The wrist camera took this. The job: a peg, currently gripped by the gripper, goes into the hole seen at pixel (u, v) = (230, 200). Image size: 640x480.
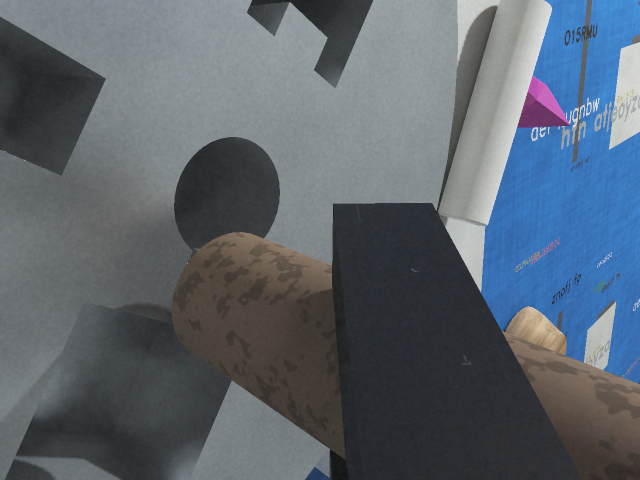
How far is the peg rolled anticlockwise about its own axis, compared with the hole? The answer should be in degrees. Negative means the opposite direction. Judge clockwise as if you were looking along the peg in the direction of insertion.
36.6
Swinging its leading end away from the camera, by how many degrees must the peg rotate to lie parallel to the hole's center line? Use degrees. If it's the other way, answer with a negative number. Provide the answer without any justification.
1.8
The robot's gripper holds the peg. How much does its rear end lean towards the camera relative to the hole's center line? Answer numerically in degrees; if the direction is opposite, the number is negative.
-1.8
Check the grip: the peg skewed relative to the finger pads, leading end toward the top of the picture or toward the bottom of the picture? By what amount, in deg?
3.9° down
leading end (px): [230, 295]
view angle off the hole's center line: 36.1°
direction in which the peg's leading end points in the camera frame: [-0.70, -0.25, 0.67]
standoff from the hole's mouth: 11 mm
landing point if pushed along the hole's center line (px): [200, 279]
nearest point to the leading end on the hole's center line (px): [263, 211]
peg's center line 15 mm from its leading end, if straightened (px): [278, 321]
